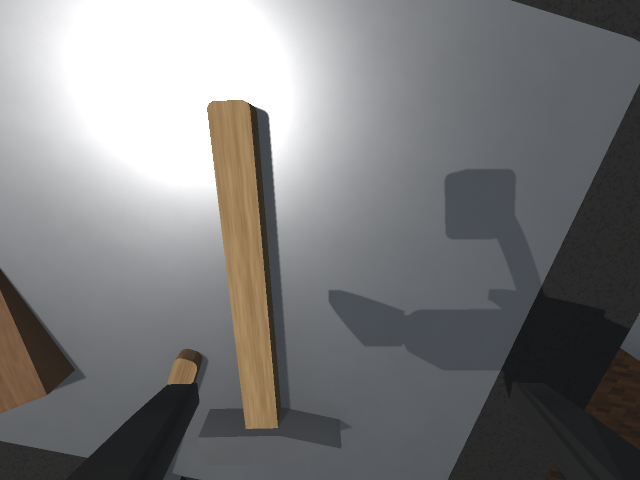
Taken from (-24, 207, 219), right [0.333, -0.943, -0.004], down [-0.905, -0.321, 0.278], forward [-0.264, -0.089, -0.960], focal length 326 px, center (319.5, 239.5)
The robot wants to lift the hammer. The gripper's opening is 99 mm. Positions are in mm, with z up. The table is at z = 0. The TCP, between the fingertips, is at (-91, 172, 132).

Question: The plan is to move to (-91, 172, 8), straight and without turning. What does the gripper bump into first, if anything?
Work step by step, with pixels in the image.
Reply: Path of the gripper's tip: (354, 391) to (336, 259)
Height above the table: 132 mm to 8 mm
After 112 mm, a finger hits the hammer at (260, 271).
Answer: The hammer
